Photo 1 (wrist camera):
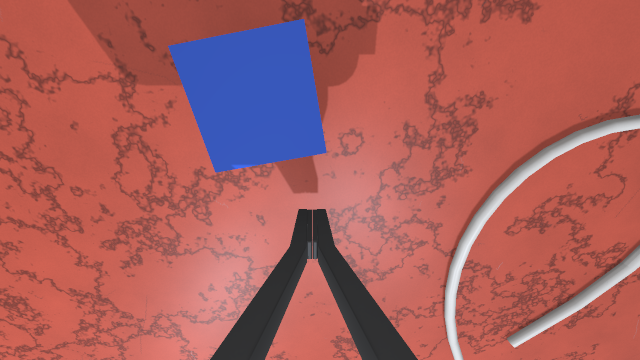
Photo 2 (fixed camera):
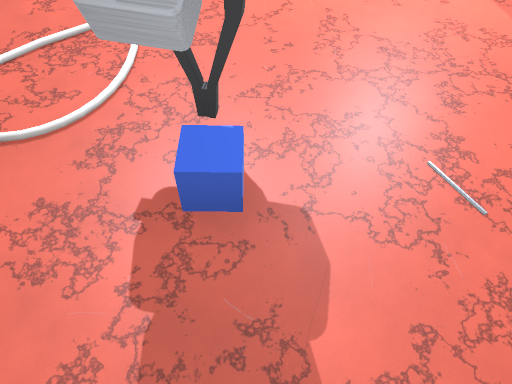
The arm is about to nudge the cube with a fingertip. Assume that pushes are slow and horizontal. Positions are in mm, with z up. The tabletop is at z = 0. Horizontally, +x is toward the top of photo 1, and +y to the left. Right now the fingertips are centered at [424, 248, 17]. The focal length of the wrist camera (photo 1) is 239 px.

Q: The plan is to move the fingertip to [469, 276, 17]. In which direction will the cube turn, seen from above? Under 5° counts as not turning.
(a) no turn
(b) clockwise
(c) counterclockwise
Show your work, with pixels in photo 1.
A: The push goes from [312, 217] to [243, 124].
In photo 1, it goes mostly up.
The center of mass is at [265, 99].
The push's line passes left of the center of mass.
Pushing up, left of the center of mass, turns it clockwise.
Answer: b

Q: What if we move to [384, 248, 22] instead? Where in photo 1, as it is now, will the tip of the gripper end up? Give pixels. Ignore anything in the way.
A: [313, 285]

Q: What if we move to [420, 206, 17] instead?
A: [397, 221]
